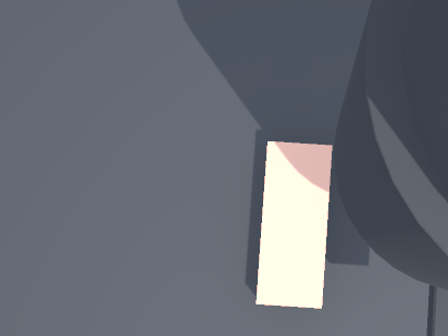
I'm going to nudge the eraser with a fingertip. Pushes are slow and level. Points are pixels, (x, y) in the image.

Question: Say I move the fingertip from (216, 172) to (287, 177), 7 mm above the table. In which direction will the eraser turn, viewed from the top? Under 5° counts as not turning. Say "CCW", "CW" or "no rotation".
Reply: CW
